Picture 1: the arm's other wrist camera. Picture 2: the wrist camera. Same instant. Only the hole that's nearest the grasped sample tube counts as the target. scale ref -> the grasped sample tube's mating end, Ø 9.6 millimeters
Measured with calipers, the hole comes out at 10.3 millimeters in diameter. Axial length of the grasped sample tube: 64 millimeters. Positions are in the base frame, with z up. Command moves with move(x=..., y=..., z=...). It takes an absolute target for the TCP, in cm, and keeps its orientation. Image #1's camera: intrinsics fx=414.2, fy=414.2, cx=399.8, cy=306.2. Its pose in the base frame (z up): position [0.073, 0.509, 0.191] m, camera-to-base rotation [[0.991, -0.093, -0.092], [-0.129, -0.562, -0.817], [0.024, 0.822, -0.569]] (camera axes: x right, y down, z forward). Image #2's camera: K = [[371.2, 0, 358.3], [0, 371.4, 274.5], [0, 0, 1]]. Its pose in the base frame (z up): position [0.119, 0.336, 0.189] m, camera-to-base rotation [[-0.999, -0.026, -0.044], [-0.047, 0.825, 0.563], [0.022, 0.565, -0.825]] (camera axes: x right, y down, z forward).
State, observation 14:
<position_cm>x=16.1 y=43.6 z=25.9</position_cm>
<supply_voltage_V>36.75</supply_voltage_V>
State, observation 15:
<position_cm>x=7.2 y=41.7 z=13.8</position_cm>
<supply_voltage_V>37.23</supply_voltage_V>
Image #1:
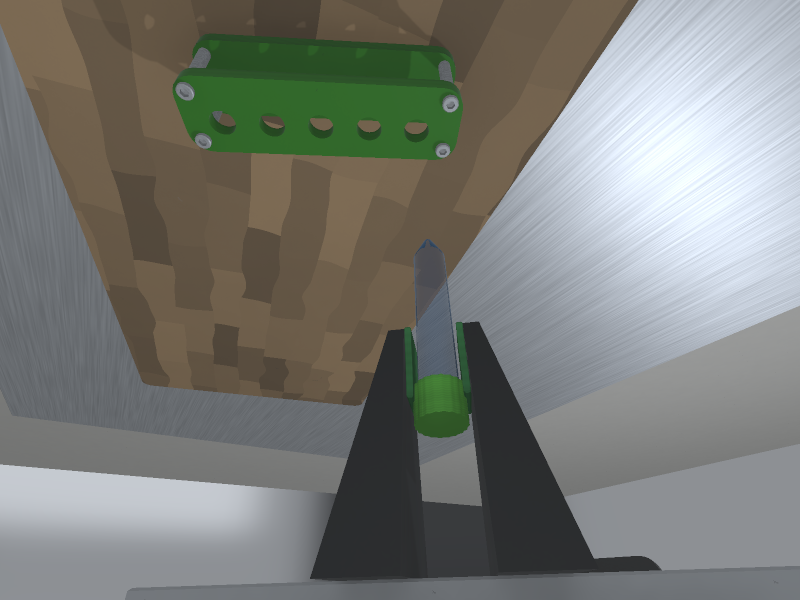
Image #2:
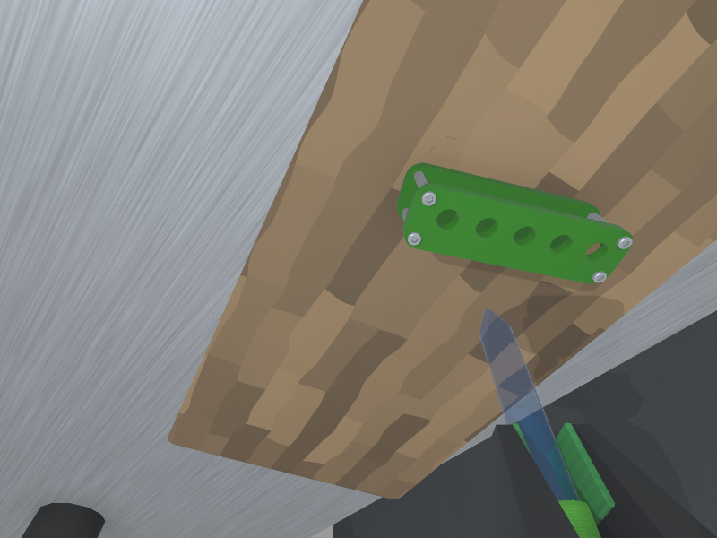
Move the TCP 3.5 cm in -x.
move(x=3.7, y=41.7, z=13.8)

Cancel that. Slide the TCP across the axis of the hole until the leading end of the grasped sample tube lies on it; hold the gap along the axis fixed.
move(x=7.1, y=41.6, z=13.8)
